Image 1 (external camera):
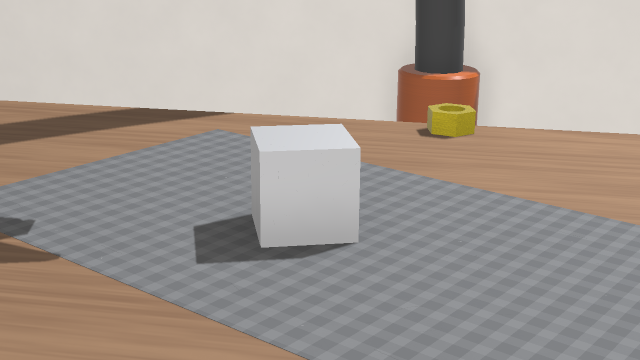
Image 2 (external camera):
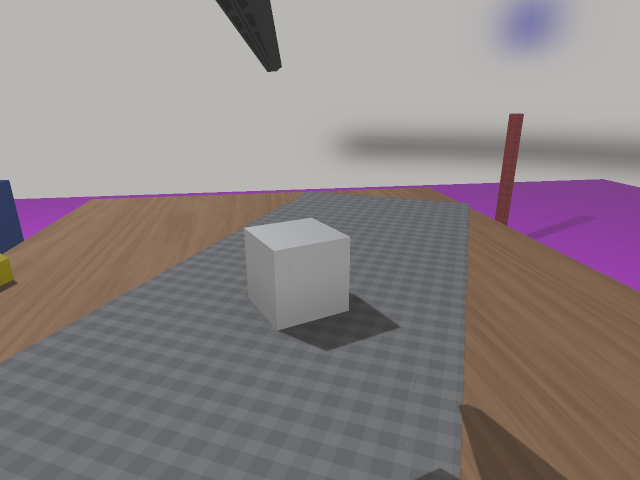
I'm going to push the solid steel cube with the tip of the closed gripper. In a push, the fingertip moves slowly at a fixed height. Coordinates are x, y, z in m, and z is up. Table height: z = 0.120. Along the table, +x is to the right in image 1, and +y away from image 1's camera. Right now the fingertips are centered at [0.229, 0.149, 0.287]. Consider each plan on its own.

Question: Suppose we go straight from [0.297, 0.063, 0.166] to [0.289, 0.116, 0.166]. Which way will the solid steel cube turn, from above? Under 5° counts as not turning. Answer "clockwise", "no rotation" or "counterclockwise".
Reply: counterclockwise

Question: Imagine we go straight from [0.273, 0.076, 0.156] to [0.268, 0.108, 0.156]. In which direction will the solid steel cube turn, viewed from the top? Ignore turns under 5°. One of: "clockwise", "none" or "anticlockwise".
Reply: none

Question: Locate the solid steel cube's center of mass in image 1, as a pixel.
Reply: [303, 182]

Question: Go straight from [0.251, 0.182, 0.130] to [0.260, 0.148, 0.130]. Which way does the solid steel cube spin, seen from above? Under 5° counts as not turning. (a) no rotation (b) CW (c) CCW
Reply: a

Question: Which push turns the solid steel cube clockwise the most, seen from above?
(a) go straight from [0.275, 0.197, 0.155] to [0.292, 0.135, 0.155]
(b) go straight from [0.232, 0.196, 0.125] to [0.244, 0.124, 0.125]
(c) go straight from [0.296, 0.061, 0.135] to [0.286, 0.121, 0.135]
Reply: (a)

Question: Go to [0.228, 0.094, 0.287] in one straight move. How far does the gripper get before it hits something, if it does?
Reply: All the way
